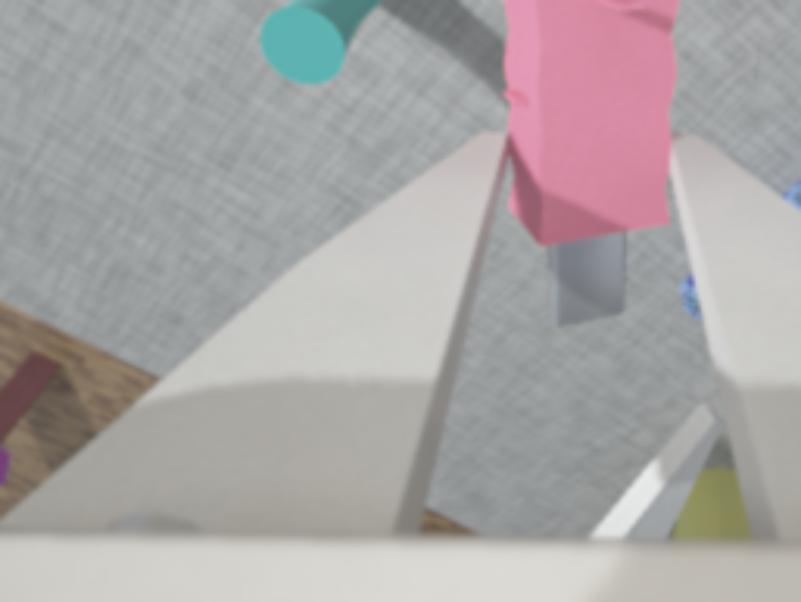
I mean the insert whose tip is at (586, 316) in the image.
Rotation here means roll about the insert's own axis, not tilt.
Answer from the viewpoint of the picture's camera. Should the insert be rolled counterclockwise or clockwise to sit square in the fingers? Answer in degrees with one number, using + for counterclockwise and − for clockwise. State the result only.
-23.1
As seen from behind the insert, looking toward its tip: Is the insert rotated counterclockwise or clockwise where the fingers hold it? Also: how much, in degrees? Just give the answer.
23.1 degrees counterclockwise
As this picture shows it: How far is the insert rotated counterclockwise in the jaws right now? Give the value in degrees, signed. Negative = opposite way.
+23.1
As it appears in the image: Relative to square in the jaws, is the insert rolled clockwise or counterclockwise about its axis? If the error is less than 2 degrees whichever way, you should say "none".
counterclockwise
